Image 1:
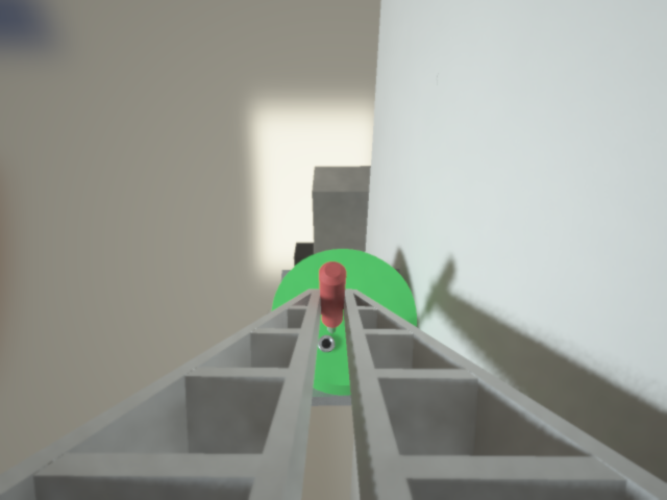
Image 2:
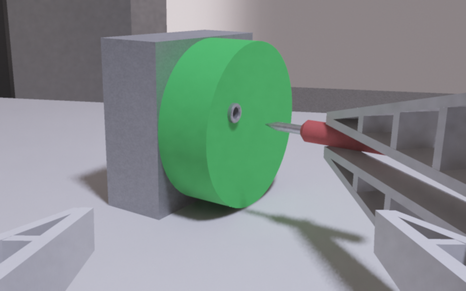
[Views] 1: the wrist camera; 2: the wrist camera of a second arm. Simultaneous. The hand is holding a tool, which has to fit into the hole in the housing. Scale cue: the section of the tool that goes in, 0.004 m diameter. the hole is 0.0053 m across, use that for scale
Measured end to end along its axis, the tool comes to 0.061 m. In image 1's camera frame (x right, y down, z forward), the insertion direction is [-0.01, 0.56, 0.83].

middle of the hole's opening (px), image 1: [326, 342]
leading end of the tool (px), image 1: [332, 333]
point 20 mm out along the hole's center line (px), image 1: [325, 329]
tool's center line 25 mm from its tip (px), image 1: [332, 313]
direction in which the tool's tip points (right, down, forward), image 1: [-0.01, 0.56, 0.83]
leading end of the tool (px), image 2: [265, 124]
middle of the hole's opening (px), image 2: [236, 113]
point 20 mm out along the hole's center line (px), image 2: [275, 119]
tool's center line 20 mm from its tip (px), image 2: [307, 130]
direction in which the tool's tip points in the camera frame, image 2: [-0.85, -0.16, 0.51]
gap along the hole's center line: 15 mm
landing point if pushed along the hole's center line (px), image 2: [236, 119]
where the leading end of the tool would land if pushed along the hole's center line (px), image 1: [331, 343]
